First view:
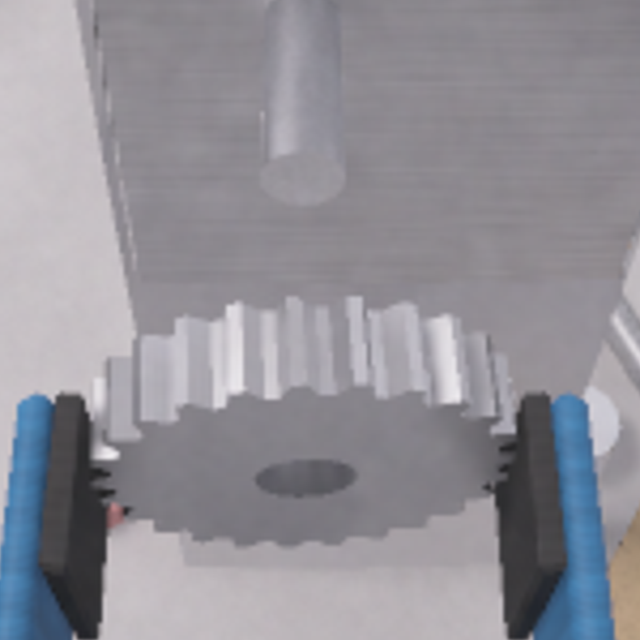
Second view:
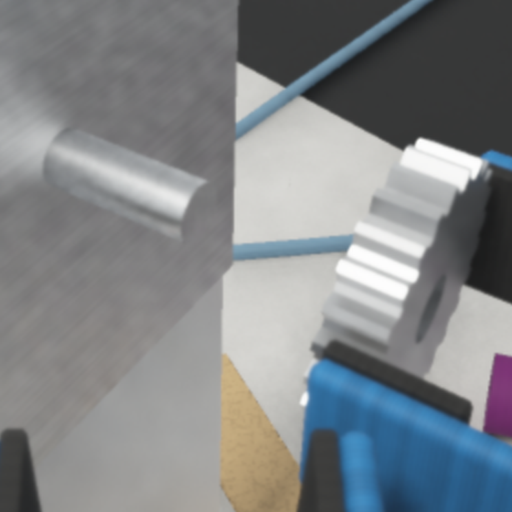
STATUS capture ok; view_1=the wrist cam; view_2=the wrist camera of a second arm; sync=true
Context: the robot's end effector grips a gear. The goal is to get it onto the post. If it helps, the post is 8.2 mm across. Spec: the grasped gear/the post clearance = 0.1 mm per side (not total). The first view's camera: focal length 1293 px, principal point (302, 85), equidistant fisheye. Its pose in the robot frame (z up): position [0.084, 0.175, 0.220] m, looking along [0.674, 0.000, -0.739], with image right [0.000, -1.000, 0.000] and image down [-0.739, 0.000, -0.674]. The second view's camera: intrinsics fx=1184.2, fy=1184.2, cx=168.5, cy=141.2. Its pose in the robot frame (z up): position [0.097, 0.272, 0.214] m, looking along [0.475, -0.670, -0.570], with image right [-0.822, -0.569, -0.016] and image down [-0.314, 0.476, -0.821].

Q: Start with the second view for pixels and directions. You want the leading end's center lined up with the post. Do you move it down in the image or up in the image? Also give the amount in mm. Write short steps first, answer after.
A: Leading end at (371, 284), post at (199, 213)
Gap along the axis ≈ 23.8 mm
Pushed straight on, it lands at (198, 213)
Its miss has a component of 0.5 px down in the image
Scale that way ≈ 8.05 px/mm
Offset = 0.5 / 8.05 = 0.1 mm
=> up, 0.1 mm
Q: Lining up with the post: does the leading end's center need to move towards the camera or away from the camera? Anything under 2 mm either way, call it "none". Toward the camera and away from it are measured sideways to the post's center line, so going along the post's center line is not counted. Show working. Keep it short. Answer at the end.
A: The second view: leading end at (371, 284), post at (199, 213)
The first view: leading end at (301, 400), post at (302, 179)
Let g be the gap along the axis, d the offset away from the second view's camera, and s the offset downward in the second view
s ≈ 0.1 mm
In the second view it looks 21.4 mm out along the axis: 0.9 g + 0.43 d = 21.4
In the first view it looks -0.1 mm across the axis (right is positive): 0.73 d - 0.69 s = -0.1
Solving: g = 23.8 mm, d = 0.0 mm
=> none
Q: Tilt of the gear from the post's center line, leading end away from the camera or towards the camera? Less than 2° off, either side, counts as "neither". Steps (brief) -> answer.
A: Leading end at (371, 284)
10 mm back along its center line: (454, 319)
If it were straight, that would be at (453, 318)
The difference has a component of 1.7 px away from the camera
At about 2.07 px/mm, that's 1.7 / 2.07 = 0.8 mm
Its tail end leans asin(0.8 / 10) = 5° that way, so its leading end points towards the camera
=> towards
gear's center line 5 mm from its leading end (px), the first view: (304, 454)
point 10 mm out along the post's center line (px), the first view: (302, 265)
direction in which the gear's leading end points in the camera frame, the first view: [-0.06, -0.78, 0.63]
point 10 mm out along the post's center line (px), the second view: (268, 241)
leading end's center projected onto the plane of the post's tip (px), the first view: (301, 179)
